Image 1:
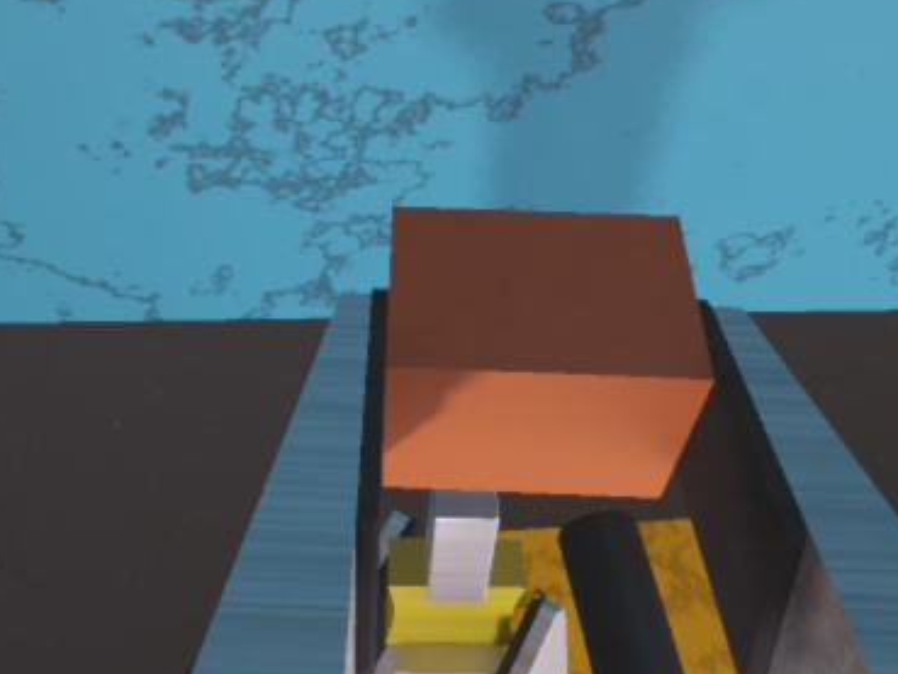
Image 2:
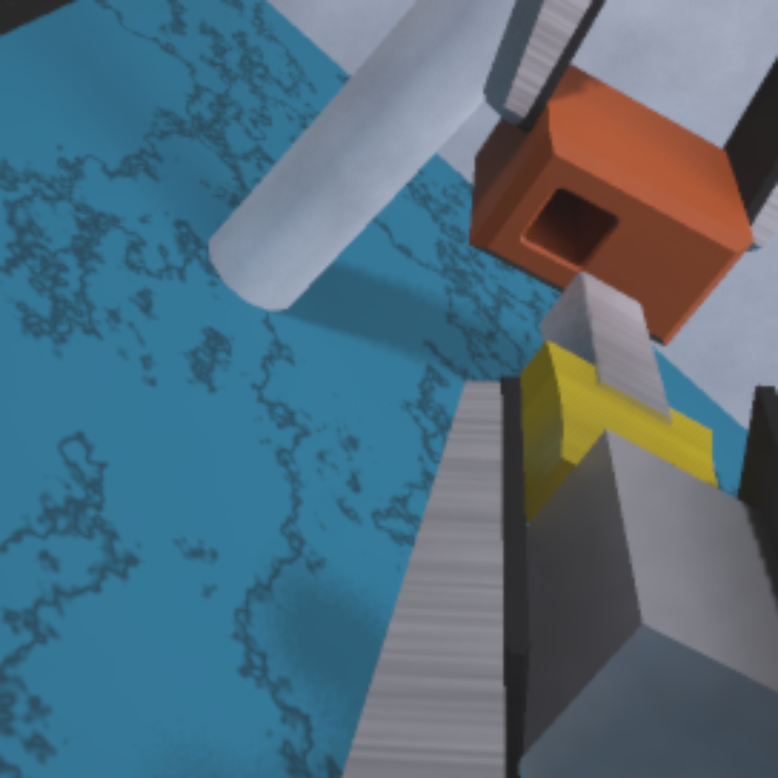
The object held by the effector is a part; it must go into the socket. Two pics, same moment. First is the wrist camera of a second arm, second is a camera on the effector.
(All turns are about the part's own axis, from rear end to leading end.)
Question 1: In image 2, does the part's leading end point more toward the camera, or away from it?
away
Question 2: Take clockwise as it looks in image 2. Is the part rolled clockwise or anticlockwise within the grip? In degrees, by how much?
clockwise, 30.5°
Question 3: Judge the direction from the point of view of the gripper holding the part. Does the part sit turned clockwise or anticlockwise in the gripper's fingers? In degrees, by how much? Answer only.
clockwise, 30.5°
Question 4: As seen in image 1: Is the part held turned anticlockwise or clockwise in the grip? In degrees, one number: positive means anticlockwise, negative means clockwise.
+30.5
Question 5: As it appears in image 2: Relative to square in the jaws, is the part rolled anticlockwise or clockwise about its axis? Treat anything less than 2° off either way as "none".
clockwise
